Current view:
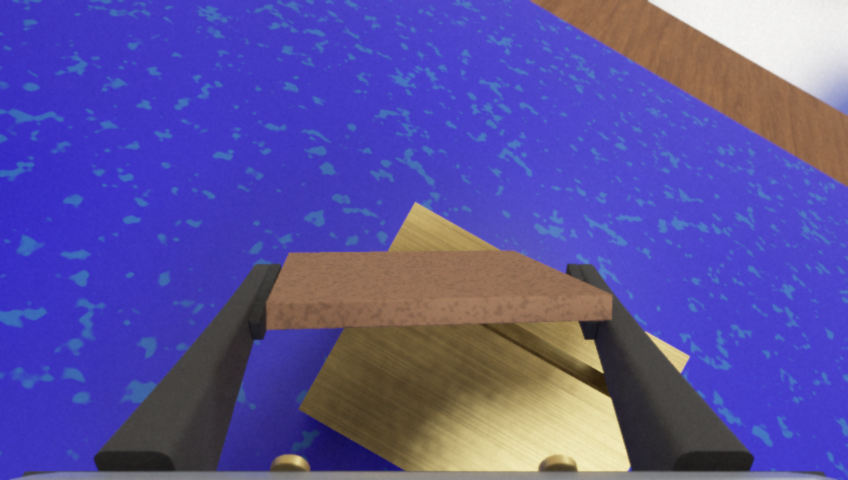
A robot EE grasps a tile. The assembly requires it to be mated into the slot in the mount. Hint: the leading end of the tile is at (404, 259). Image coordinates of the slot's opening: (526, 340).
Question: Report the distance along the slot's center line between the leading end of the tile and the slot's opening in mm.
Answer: Can't tell exactly from nearly end-on: roughly 2 to 20 mm. A side view would settle it.
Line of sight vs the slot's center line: 12 degrees
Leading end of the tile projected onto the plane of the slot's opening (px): (405, 259)

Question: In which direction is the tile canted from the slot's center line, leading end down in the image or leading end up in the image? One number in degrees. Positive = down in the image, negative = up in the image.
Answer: -9

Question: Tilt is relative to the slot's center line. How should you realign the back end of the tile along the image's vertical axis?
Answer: Tilt it up

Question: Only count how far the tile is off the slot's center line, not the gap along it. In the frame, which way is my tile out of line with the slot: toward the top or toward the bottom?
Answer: top

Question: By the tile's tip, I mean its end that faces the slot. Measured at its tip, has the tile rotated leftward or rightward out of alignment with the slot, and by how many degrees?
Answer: Leftward, 9°

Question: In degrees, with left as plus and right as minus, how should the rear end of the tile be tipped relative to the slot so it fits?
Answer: +9°

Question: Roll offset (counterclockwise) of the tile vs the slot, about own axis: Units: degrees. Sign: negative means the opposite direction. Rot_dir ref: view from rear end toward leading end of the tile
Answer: 29

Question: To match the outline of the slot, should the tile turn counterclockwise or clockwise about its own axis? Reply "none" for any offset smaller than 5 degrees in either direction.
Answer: Clockwise
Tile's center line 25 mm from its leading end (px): (417, 275)
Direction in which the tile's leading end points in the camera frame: [-0.16, -0.12, 0.98]
